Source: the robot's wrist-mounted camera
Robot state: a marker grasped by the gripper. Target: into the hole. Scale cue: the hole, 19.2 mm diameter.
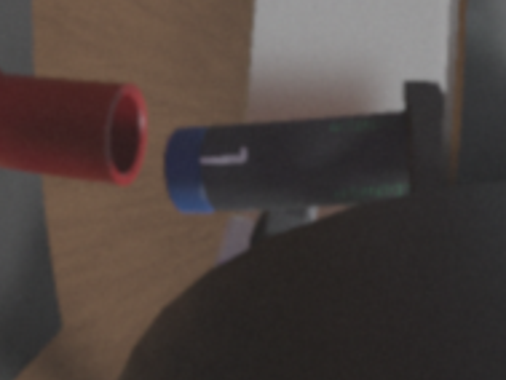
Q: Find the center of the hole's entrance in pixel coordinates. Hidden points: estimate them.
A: (128, 134)
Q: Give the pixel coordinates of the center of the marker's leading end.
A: (178, 169)
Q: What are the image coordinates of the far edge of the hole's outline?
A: (143, 137)
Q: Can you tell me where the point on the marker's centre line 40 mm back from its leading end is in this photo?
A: (360, 159)
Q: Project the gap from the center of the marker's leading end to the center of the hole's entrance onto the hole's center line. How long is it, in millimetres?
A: 16.9 mm
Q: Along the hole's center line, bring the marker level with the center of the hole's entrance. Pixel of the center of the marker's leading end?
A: (109, 162)
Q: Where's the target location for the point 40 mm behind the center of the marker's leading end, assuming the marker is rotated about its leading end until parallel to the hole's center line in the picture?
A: (362, 183)
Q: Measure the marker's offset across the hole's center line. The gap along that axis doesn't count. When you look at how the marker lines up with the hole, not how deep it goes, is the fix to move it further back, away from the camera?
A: Yes
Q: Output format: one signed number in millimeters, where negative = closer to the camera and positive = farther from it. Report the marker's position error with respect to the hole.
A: -9.2
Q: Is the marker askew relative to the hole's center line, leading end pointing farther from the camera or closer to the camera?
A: farther
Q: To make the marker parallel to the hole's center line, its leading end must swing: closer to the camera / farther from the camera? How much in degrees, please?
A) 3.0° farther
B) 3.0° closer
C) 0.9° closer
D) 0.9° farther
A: B
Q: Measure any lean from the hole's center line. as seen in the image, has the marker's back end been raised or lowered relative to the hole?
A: it's been raised.
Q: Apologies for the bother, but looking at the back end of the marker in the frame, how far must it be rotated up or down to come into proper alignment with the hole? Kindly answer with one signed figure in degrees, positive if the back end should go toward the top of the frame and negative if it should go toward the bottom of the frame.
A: -7.1°
